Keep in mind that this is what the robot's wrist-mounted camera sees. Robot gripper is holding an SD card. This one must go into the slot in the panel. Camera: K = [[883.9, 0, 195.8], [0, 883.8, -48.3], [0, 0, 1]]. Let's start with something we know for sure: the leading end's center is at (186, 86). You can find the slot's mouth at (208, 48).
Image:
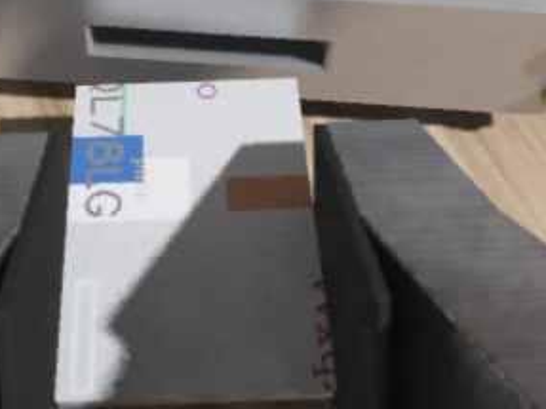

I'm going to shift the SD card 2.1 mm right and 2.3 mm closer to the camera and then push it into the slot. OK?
Not yet. Tilt the SD card's back end 6° left, pivoting on its leading end. Twist it 2° clockwise, as seen from its back end. Then make that move, and guide it straight in.
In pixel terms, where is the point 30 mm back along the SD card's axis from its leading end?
(195, 375)
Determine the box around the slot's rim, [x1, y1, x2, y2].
[89, 28, 329, 68]
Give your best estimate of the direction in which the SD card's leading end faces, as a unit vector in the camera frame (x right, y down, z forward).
[-0.03, -0.74, 0.67]
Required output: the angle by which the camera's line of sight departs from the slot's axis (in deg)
52°
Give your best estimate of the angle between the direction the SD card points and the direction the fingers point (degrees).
34°
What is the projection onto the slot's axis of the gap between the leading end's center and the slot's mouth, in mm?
3.7 mm
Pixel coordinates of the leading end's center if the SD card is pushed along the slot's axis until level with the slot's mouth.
(189, 59)
